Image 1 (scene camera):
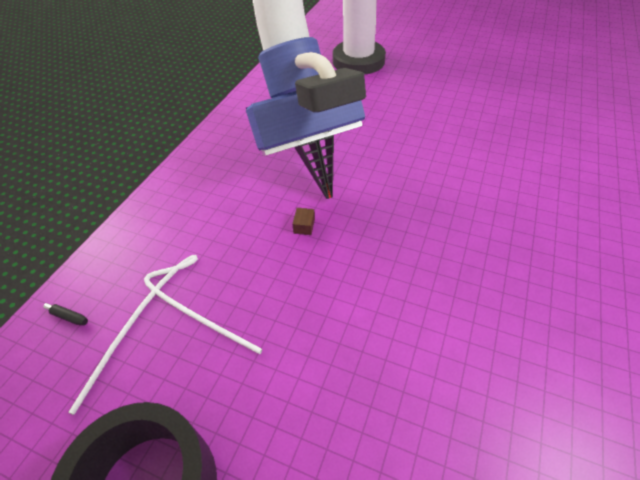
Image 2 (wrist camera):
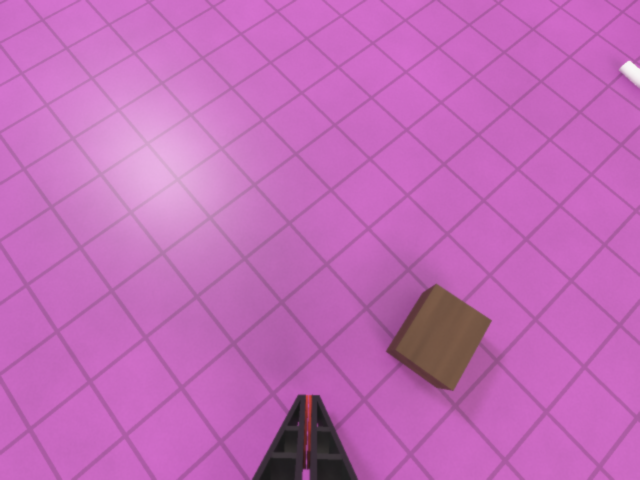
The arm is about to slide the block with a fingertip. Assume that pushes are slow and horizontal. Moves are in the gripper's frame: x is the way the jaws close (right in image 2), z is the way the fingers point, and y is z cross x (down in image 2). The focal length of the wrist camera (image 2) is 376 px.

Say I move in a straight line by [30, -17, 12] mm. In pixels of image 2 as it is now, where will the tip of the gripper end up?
[399, 339]

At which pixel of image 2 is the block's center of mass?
[436, 336]

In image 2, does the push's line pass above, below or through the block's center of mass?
Above it

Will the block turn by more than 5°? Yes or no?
Yes
